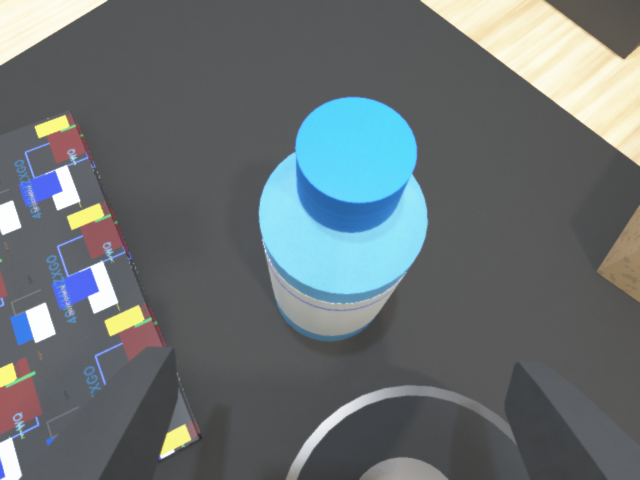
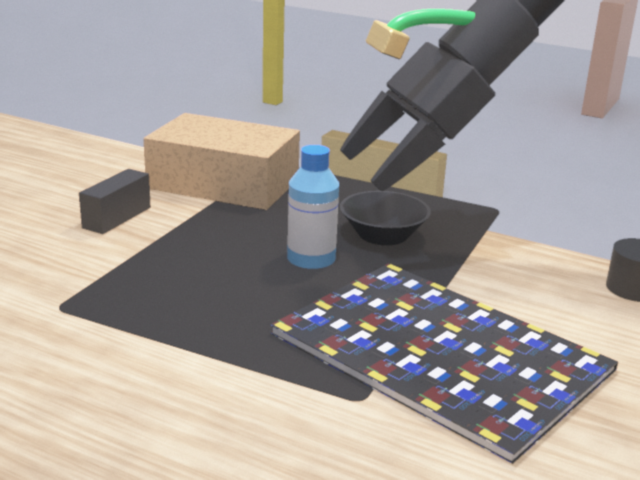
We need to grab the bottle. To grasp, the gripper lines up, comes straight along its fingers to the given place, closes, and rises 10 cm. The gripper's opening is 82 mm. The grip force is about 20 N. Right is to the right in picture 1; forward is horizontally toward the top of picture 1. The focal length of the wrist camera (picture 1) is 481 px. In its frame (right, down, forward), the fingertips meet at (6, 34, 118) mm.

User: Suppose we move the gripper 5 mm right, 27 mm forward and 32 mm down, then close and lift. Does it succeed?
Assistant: No

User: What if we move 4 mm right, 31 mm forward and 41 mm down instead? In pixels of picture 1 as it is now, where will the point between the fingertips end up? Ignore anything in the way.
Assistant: (343, 296)

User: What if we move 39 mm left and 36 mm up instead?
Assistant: (138, 357)

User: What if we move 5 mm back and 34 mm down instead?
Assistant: (335, 402)

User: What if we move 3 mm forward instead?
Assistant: (344, 363)

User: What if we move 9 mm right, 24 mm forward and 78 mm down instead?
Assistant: (350, 335)

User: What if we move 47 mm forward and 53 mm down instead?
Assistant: (330, 263)

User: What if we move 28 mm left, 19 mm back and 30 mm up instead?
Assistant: (200, 473)
